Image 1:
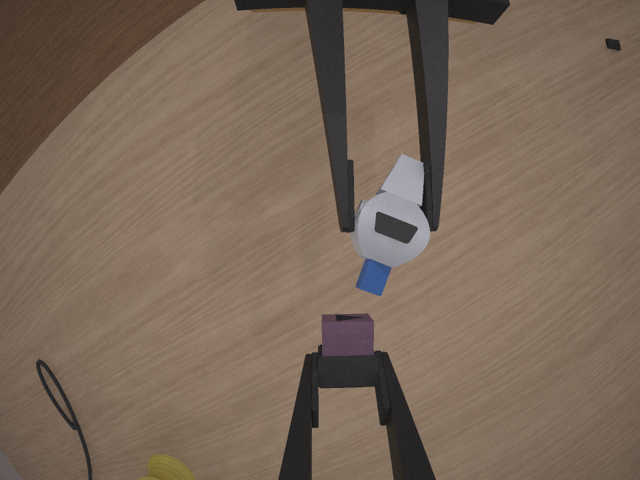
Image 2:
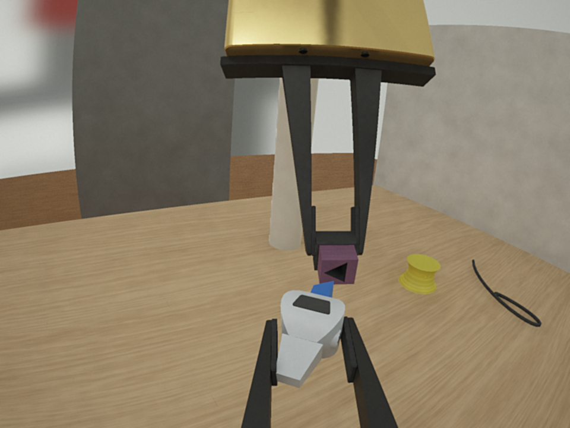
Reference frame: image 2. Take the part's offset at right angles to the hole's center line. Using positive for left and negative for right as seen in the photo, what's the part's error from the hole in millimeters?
+6.9 mm

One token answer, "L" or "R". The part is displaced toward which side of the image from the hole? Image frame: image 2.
L

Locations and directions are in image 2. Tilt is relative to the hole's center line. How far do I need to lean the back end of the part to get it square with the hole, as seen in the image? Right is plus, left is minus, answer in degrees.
21°

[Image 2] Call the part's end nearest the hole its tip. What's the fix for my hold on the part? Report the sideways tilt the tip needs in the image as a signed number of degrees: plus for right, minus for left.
-21°

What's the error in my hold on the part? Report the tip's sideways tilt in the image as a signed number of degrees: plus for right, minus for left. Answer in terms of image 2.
21°
